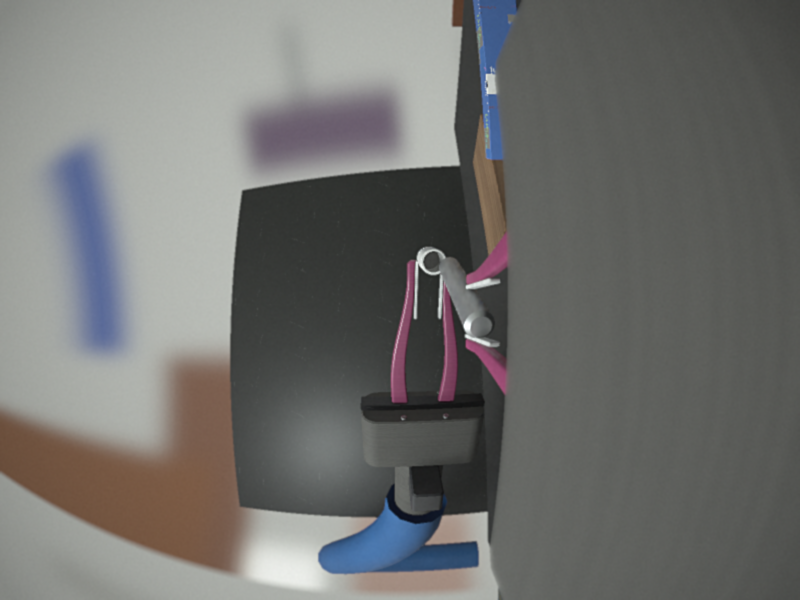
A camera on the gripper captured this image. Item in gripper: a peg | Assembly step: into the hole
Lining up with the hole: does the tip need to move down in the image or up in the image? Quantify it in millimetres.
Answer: up, 3 mm

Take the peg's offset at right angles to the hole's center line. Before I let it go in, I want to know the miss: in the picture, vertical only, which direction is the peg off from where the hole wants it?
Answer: Down

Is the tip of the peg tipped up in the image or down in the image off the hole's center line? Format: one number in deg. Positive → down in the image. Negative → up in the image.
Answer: -10.5

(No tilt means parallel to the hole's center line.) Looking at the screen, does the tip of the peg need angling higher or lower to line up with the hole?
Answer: Lower

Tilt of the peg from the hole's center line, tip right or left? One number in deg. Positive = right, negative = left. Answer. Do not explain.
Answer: 1.4

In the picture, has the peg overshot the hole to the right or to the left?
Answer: It has overshot to the right.
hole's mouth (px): (433, 261)
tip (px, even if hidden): (448, 266)
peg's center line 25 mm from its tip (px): (455, 278)
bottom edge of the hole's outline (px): (433, 272)
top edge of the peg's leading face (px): (449, 259)
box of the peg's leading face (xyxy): [441, 259, 456, 273]
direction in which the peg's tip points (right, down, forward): [-0.03, -0.38, 0.93]
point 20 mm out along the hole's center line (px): (438, 265)

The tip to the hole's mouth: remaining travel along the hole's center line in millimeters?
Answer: Unclear when looking along the axis: about 0 to 21 mm. A side view would settle it.
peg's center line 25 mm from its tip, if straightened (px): (456, 271)
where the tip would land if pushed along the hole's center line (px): (448, 266)
